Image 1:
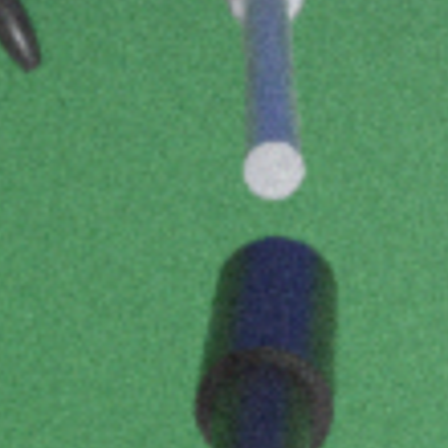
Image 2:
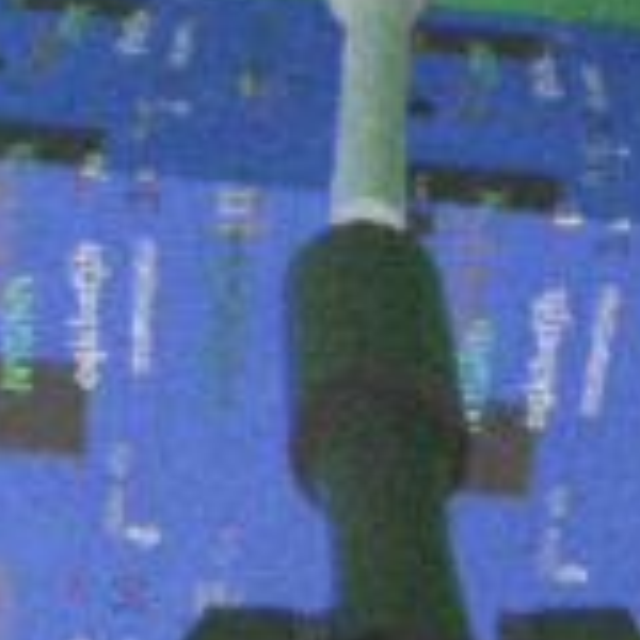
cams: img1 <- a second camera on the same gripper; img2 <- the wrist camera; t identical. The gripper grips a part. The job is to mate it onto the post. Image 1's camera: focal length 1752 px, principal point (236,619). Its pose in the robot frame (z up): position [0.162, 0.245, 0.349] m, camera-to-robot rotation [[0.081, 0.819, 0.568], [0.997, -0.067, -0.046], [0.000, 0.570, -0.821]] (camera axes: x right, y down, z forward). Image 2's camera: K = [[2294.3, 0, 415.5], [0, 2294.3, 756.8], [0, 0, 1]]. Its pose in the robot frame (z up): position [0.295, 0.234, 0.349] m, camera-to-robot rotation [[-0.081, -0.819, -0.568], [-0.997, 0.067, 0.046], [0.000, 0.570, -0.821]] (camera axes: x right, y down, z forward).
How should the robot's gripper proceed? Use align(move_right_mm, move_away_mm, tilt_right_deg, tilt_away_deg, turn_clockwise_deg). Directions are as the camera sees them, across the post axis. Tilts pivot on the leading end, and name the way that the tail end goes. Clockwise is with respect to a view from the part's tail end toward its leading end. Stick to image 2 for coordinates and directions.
align(0.2, 4.0, -4, 0, 0)
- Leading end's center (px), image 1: (276,293)
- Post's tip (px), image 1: (273,170)
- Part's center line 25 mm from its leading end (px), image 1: (262,420)
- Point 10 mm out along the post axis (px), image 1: (275,207)
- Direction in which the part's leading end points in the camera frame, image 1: [0.06, -0.56, 0.82]
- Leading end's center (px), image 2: (362,295)
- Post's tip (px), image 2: (367,235)
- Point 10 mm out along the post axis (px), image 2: (365,286)
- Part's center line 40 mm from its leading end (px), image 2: (395,588)
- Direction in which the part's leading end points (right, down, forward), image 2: [-0.06, -0.57, 0.82]
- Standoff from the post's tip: 20.9 mm
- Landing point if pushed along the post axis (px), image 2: (367,186)
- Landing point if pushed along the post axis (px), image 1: (272,208)
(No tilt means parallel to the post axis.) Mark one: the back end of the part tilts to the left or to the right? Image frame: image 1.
left
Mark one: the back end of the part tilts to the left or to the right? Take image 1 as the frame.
left
